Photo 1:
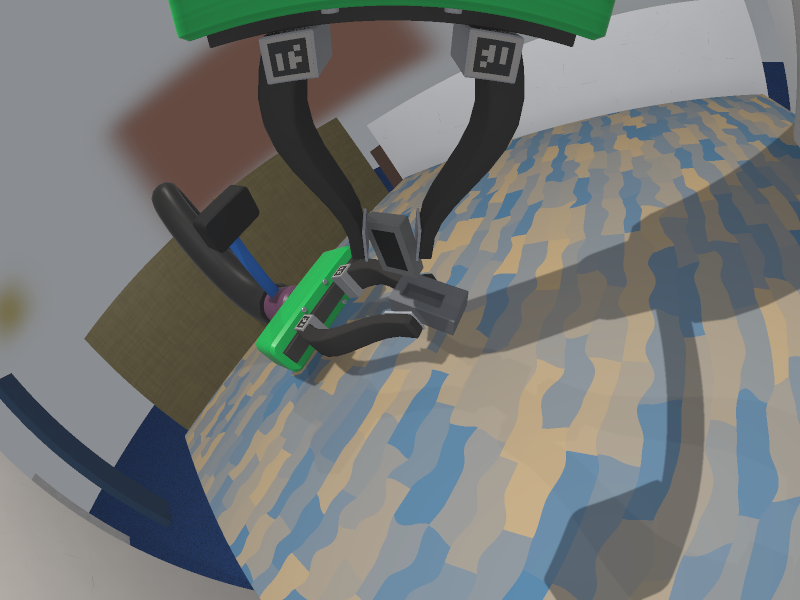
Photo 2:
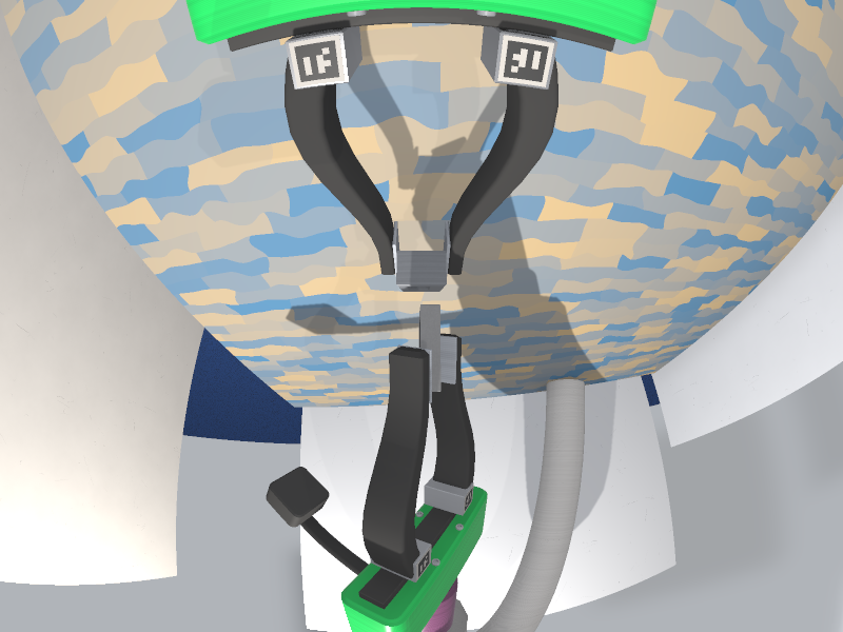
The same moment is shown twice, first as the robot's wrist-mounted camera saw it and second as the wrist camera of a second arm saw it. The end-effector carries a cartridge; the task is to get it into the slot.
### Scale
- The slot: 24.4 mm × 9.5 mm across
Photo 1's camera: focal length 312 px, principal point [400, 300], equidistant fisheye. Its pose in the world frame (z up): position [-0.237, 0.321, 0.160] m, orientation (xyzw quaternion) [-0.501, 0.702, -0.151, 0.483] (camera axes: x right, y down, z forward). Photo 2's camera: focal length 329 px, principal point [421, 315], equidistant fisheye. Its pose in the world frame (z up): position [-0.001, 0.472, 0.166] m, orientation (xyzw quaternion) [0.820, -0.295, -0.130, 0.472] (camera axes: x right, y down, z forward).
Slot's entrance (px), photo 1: [423, 294]
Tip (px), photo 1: [403, 269]
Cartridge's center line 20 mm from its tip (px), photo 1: [393, 244]
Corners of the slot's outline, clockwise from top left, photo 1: [408, 281], [445, 294], [438, 306], [401, 293]
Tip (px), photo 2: [428, 309]
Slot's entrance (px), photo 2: [418, 288]
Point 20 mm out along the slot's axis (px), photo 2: [418, 326]
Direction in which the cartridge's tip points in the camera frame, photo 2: [0.00, -0.99, 0.17]
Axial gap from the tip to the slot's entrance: 10.9 mm
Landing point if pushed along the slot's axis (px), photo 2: [428, 286]
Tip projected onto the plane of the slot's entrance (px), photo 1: [404, 280]
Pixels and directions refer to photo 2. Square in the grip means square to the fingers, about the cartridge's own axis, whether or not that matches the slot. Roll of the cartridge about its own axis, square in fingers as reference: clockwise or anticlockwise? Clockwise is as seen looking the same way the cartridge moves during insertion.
Clockwise
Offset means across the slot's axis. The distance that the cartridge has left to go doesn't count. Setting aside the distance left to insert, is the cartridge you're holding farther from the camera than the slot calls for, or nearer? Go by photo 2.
Nearer
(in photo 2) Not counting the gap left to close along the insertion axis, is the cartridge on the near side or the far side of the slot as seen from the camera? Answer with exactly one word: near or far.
near
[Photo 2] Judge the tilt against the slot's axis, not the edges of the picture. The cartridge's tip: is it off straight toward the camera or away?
Away, by 10°.
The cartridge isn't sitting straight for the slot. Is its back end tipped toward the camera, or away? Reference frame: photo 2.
Toward
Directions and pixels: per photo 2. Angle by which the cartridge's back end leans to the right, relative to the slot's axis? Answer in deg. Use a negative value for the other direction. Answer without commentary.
0
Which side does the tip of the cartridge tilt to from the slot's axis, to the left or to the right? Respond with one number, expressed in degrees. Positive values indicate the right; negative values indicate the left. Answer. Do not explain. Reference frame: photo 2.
0
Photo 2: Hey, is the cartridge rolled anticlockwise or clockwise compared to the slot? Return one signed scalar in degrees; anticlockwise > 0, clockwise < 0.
-2
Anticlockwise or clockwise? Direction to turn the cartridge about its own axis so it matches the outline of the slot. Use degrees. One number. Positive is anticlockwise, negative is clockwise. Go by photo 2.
+2
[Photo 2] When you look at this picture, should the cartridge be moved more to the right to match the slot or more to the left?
left
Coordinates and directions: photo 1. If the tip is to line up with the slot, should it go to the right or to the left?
Right
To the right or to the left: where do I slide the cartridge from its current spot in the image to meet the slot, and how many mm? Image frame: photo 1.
To the right, 10.1 mm
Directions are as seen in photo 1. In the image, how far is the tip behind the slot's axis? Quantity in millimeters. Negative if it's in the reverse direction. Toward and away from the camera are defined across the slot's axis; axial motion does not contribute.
+11.9
